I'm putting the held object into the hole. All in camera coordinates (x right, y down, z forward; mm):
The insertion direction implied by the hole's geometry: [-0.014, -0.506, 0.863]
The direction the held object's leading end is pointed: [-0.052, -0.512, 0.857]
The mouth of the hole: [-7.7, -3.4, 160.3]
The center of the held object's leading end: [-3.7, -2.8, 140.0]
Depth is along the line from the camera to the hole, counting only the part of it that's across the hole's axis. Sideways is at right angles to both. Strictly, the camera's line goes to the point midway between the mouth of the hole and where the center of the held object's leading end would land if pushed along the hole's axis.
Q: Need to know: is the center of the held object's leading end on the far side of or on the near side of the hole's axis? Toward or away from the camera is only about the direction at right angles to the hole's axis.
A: near side

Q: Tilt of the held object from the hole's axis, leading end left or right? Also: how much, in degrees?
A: 2.2° left

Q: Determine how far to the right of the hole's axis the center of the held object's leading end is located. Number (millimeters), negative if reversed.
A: +3
